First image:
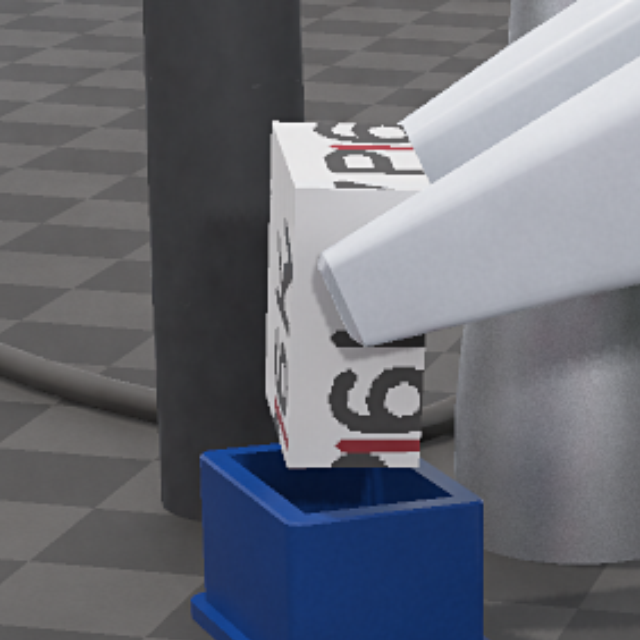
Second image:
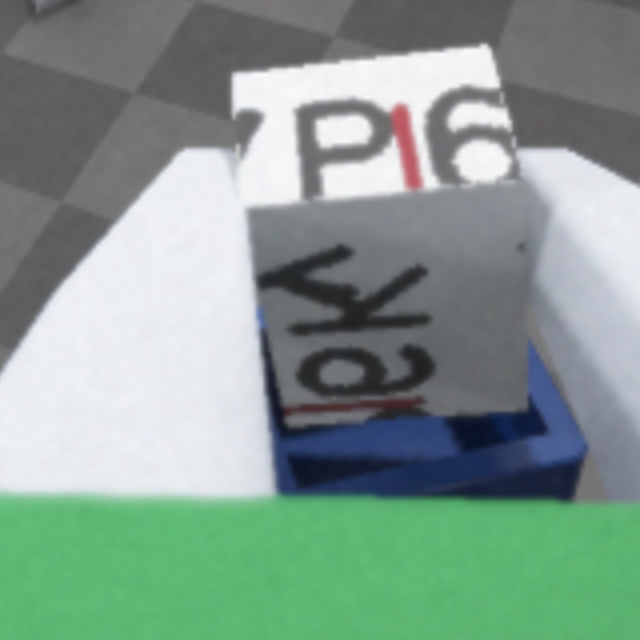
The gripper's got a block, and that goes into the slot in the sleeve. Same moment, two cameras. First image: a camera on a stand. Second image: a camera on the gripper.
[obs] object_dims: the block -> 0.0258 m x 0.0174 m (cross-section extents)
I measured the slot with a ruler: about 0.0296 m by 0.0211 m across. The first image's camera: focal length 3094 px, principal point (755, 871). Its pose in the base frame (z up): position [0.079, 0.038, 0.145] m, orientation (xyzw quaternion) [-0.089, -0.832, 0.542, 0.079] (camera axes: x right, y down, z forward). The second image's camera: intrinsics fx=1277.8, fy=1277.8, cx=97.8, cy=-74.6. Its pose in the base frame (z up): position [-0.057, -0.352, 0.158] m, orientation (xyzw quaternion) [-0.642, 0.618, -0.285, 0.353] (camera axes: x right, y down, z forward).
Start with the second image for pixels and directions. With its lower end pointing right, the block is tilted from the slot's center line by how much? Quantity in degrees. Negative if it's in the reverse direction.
7.2

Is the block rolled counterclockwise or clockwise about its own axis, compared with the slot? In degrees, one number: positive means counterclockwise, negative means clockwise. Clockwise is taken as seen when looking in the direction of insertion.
-13.9

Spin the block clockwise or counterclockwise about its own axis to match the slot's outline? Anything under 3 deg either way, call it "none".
Counterclockwise

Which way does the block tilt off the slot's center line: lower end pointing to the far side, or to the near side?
Far side
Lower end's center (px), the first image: (340, 428)
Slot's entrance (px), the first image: (339, 475)
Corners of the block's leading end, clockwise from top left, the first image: (265, 391), (390, 391), (418, 467), (287, 468)
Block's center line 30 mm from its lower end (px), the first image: (348, 215)
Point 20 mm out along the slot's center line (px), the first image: (336, 330)
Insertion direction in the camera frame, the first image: [-0.04, 0.92, 0.40]
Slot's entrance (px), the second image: (390, 380)
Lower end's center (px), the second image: (395, 348)
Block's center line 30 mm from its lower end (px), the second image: (375, 177)
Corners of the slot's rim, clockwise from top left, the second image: (244, 331), (472, 284), (550, 433), (297, 489)
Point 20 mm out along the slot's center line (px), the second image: (402, 270)
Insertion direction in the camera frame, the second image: [0.07, 0.81, 0.59]
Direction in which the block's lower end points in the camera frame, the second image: [0.21, 0.77, 0.60]
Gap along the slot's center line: 6.5 mm
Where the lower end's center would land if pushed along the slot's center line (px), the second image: (391, 382)
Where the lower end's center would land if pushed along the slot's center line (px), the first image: (341, 475)

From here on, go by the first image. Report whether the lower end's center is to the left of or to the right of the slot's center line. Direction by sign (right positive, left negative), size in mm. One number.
0.3

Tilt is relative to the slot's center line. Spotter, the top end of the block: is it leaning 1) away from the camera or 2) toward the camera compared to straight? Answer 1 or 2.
2

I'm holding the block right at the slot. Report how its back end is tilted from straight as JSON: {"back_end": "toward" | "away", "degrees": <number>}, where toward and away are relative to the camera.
{"back_end": "toward", "degrees": 7.6}
